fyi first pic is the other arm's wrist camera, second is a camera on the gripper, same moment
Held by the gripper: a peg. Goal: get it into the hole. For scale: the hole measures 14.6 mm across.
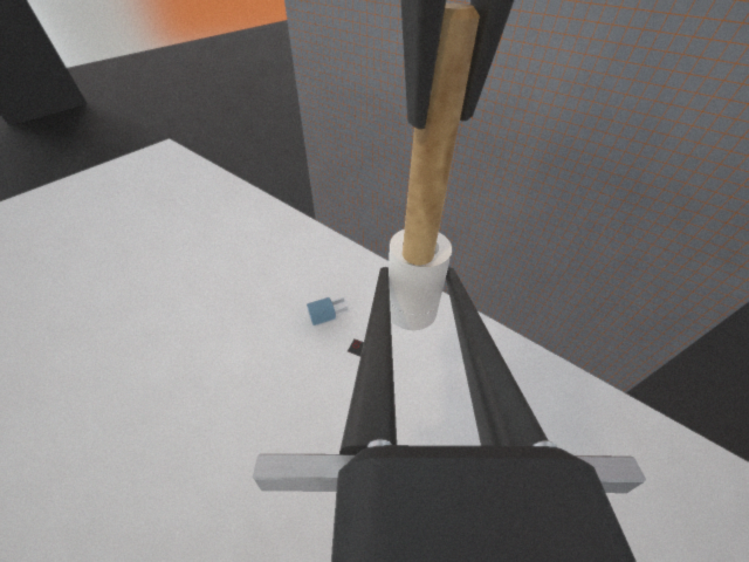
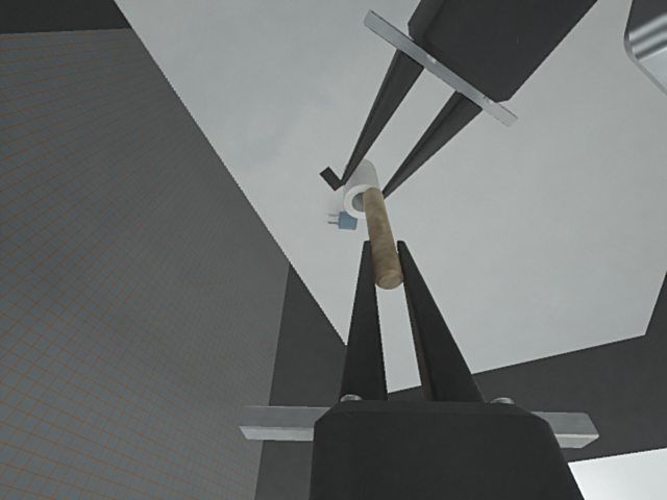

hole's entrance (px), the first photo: [420, 245]
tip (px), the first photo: [417, 257]
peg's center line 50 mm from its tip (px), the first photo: [437, 120]
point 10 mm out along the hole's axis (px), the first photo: [423, 225]
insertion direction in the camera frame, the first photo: [-0.02, 0.70, 0.71]
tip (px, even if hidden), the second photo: [372, 194]
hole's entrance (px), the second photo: [363, 202]
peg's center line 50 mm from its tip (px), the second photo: [382, 246]
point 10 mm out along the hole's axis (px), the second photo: [364, 210]
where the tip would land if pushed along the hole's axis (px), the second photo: [372, 194]
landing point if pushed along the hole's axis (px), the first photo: [417, 257]

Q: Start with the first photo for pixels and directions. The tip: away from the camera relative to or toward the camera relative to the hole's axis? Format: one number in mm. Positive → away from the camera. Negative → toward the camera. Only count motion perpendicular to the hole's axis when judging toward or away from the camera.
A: -7.4

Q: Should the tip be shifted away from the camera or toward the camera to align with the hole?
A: away

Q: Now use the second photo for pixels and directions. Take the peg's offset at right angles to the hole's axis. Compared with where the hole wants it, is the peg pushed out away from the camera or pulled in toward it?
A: Pulled in
